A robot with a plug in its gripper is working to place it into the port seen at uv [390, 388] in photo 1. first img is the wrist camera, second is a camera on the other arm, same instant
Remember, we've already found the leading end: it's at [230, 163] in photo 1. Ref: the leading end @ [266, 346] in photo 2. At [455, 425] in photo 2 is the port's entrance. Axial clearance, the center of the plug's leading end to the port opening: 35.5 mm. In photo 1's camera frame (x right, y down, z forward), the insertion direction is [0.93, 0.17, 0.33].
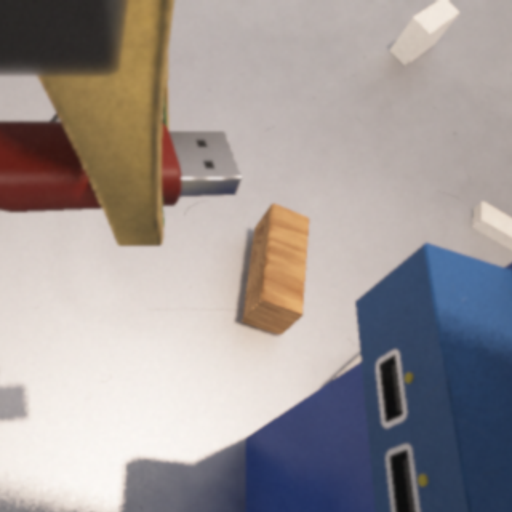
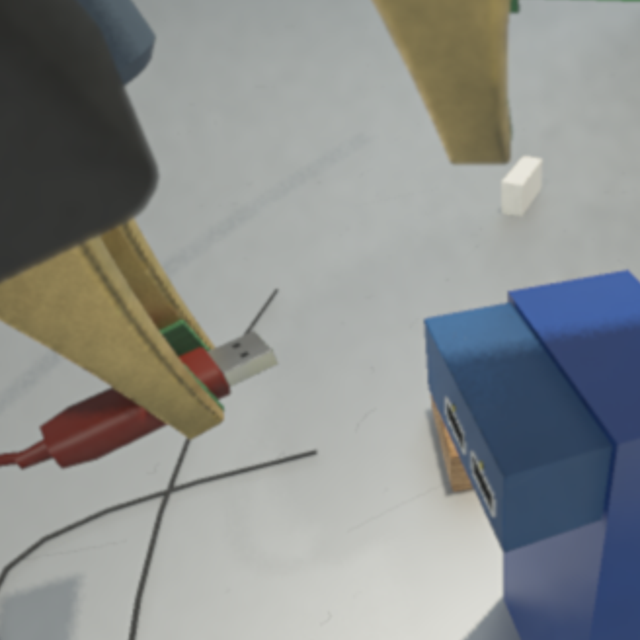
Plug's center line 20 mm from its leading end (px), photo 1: [127, 164]
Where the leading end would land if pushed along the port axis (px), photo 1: [383, 214]
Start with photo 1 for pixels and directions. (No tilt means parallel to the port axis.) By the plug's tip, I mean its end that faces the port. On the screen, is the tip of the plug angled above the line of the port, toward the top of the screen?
Yes
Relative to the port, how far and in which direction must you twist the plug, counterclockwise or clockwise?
Twist it 3° clockwise.
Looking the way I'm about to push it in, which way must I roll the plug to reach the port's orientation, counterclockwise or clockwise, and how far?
Clockwise, 3°.
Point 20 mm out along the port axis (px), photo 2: [365, 447]
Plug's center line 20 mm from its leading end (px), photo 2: [182, 386]
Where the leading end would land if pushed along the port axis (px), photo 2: [410, 319]
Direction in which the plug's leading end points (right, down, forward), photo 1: [0.94, -0.15, 0.32]
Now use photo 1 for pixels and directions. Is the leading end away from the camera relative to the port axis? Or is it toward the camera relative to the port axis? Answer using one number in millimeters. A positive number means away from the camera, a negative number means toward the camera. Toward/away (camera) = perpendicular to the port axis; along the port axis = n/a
22
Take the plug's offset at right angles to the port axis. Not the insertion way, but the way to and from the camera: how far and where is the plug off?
22 mm too far from the camera
